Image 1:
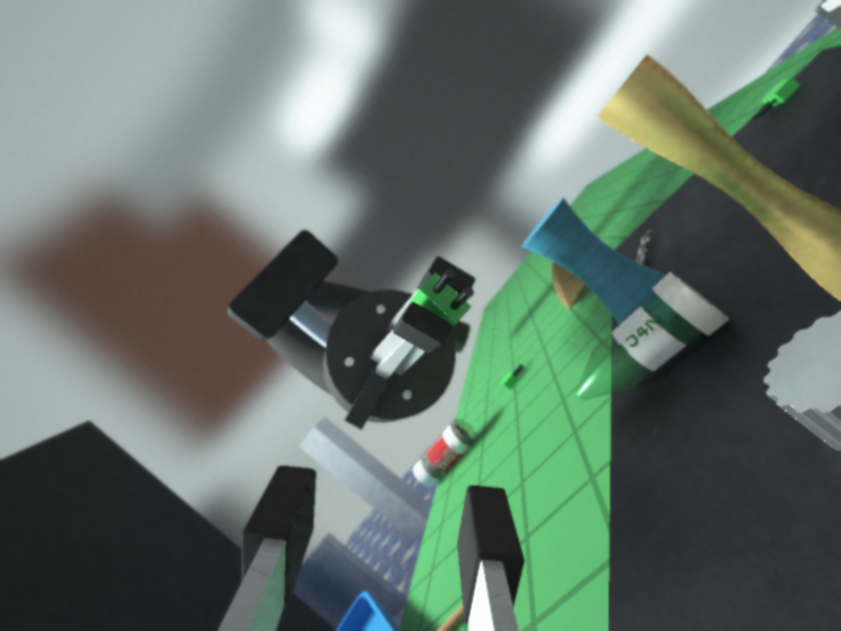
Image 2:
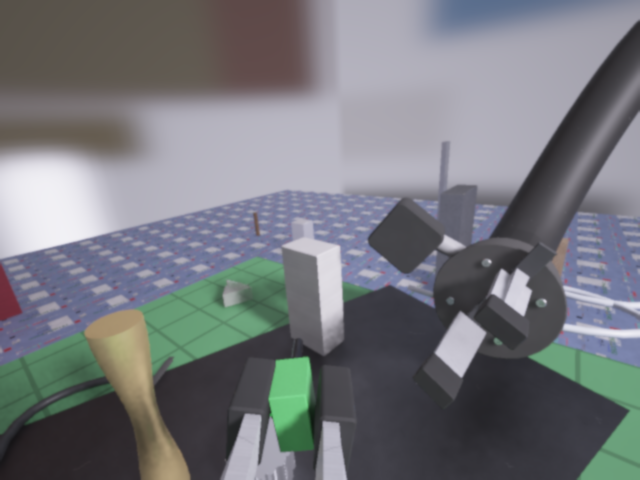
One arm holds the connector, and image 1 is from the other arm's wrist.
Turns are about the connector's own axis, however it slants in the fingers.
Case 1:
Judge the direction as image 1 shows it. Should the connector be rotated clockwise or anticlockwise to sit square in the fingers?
Anticlockwise
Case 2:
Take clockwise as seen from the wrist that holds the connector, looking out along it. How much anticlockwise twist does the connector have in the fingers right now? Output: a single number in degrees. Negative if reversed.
14
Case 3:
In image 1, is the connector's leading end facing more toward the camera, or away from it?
Toward
